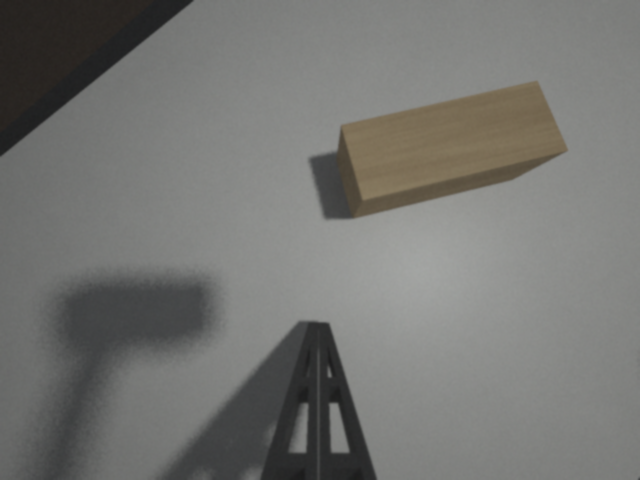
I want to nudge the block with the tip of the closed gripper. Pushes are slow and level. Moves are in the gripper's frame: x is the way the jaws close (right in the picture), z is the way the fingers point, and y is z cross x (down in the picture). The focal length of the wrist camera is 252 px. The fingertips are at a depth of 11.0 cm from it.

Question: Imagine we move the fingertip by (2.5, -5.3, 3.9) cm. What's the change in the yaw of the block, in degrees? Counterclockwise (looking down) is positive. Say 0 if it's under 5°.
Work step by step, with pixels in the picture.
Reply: The push goes from (318, 329) to (371, 187).
In the picture, it goes mostly up.
The center of mass is at (436, 155). Projected to the push's height, it's at (430, 163).
The push's line passes left of the center of mass.
Pushing up, left of the center of mass, turns it clockwise.
Answer: -15

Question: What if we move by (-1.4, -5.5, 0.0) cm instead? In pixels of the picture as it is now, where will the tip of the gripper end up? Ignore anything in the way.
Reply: (277, 211)
